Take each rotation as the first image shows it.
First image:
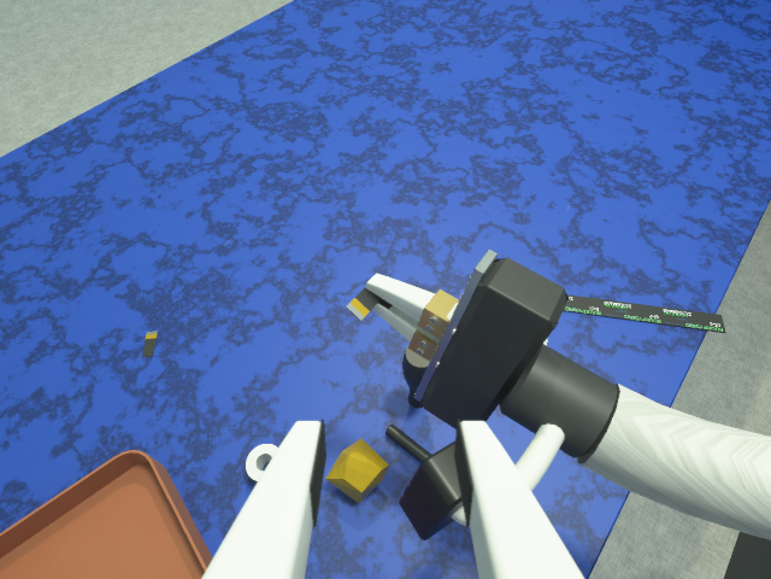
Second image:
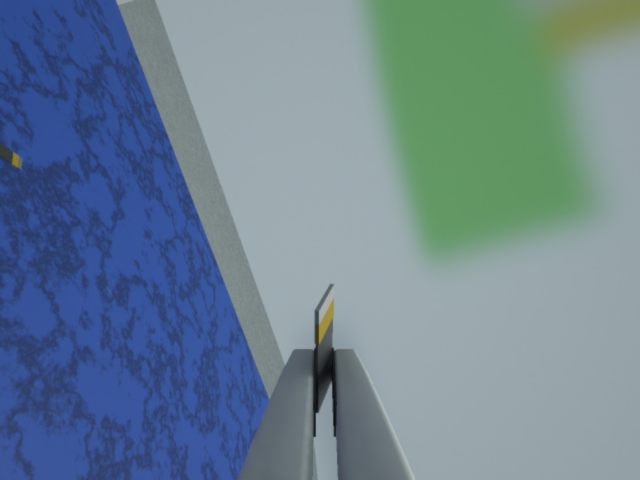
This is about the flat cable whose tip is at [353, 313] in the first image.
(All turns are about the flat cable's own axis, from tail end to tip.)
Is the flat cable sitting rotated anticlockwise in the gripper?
No
